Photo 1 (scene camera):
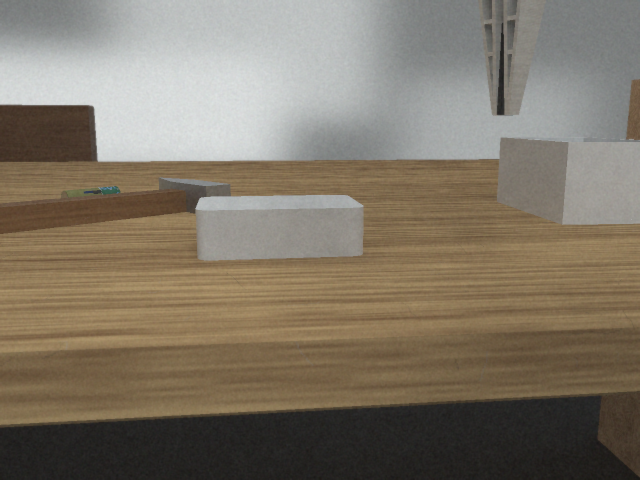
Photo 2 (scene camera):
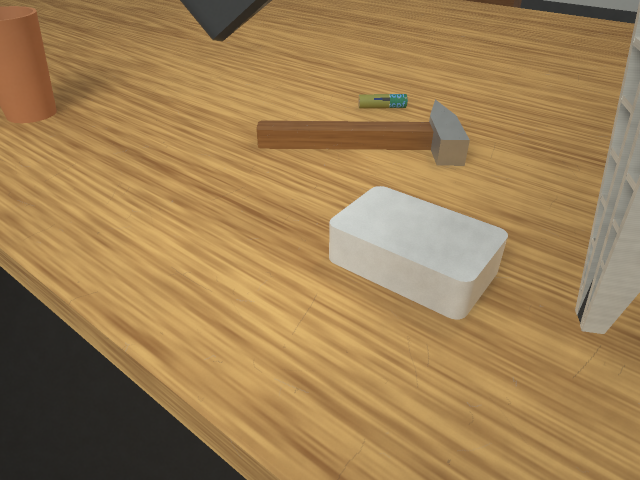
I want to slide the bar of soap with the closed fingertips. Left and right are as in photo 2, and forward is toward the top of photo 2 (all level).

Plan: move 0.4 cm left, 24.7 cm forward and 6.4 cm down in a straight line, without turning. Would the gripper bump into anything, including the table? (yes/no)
no
